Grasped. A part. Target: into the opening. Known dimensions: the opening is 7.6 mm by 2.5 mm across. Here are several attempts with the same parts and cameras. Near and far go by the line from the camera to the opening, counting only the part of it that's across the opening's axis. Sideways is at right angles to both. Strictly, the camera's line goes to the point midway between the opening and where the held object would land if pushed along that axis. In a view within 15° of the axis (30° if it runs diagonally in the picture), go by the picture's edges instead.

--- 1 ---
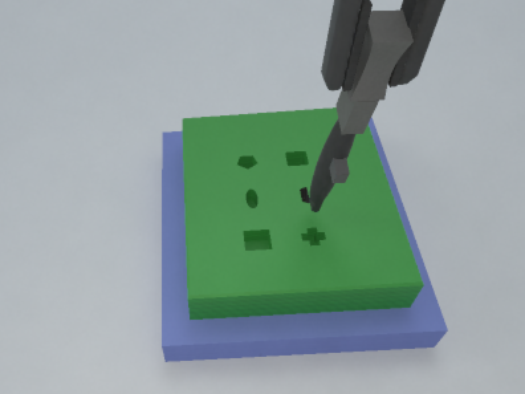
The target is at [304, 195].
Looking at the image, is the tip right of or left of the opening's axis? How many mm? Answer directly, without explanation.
right, 3.1 mm
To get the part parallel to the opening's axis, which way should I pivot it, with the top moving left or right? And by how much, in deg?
left, 7°
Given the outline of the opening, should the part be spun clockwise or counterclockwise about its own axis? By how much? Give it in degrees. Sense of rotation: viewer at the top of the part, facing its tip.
clockwise, 1°
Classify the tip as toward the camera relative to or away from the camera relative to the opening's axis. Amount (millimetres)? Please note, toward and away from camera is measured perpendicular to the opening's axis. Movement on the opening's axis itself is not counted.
toward, 7.7 mm

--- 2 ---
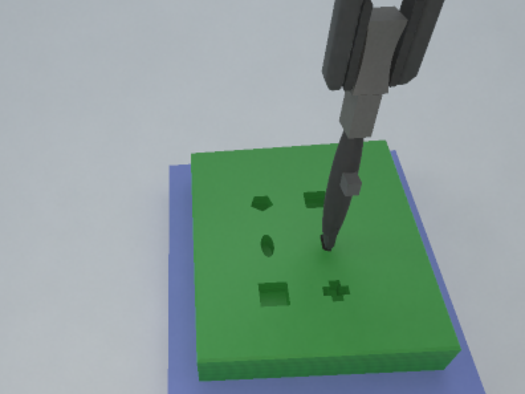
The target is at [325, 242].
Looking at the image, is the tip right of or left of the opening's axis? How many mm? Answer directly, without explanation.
right, 0.6 mm
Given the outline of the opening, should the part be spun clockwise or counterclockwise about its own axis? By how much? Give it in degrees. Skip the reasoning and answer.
clockwise, 2°
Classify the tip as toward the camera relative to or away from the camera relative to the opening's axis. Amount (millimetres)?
toward, 1.4 mm

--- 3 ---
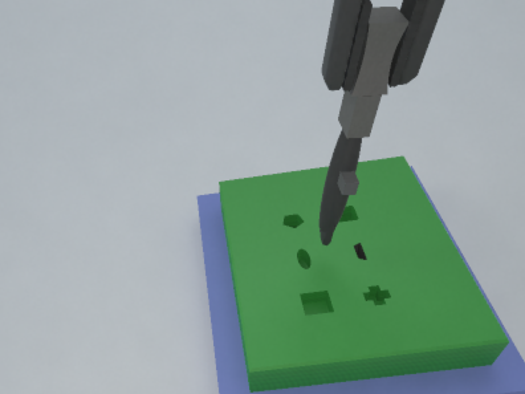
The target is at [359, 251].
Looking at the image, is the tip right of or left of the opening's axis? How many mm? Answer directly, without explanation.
left, 11.1 mm
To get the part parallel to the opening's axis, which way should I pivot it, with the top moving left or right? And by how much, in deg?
left, 4°
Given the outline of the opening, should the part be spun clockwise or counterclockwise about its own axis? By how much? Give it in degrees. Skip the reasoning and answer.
counterclockwise, 1°
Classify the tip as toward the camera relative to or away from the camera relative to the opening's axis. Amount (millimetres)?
toward, 4.8 mm

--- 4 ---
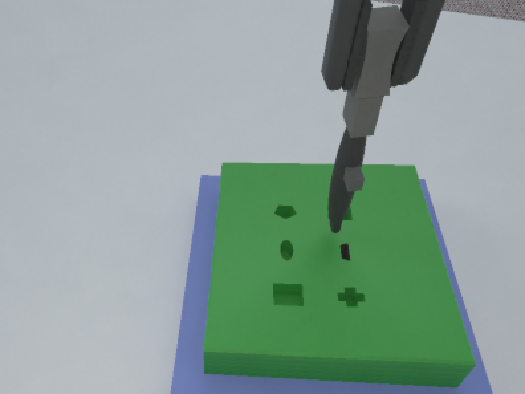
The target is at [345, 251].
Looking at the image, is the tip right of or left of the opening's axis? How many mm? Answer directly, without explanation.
left, 5.3 mm
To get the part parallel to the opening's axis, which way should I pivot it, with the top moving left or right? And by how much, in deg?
right, 1°
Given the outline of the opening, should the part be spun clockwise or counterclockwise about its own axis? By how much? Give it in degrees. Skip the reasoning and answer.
clockwise, 8°
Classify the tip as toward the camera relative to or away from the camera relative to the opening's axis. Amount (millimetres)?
away, 6.1 mm

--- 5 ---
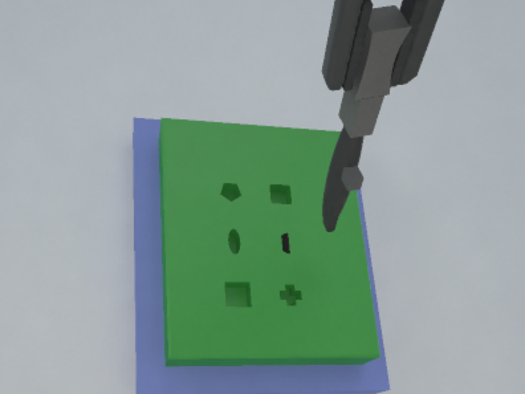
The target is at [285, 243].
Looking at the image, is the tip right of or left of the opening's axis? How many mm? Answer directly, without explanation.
right, 6.9 mm
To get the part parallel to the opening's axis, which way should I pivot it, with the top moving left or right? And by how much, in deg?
right, 19°
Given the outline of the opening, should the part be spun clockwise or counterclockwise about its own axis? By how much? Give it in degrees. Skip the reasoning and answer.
clockwise, 6°
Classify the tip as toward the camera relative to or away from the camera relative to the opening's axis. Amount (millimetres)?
away, 5.6 mm

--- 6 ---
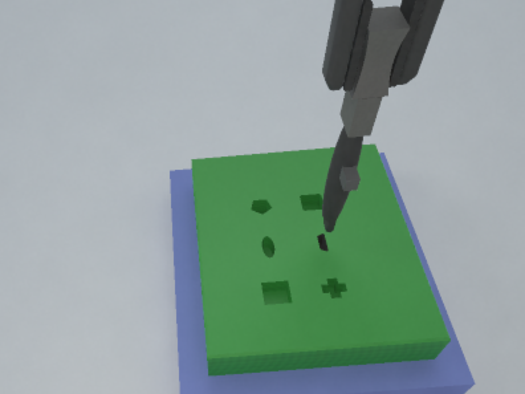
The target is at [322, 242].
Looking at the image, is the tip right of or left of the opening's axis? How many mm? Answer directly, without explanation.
0.0 mm
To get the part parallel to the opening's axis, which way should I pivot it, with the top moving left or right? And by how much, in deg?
0°
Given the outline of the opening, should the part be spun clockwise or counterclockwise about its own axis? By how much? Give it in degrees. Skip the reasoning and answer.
0°
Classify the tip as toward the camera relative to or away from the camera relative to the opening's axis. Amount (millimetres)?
0.0 mm
